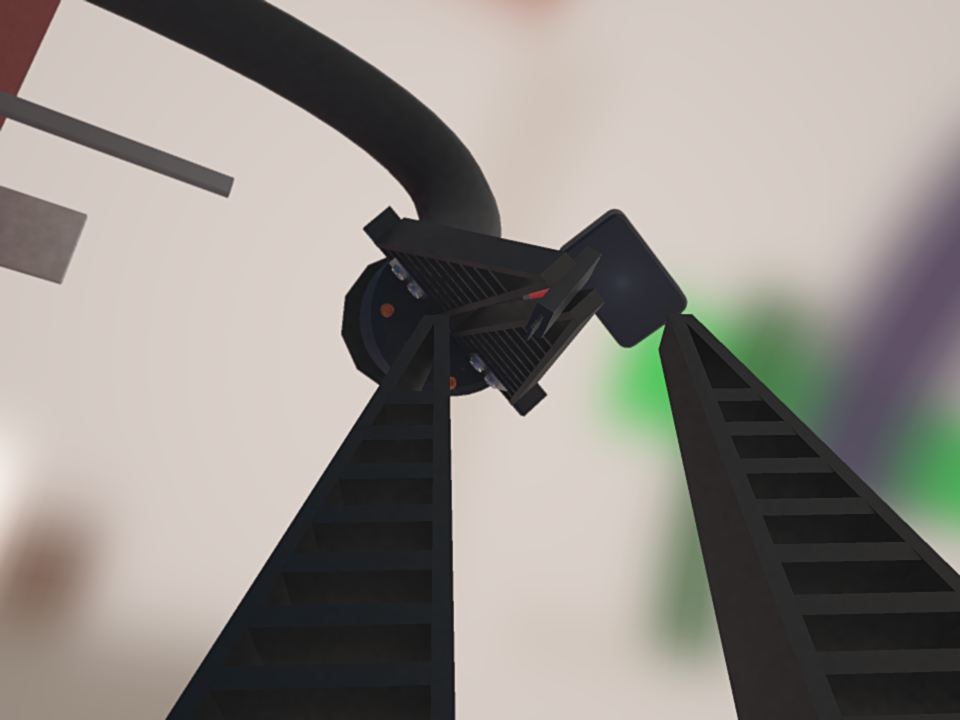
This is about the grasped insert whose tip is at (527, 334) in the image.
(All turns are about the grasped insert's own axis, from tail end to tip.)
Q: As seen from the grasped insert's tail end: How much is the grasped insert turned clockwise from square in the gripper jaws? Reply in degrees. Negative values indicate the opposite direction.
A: 25
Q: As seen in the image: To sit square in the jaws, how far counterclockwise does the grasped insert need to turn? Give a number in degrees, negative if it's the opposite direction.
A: -25
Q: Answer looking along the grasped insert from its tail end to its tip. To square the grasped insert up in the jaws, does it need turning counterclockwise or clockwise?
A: counterclockwise
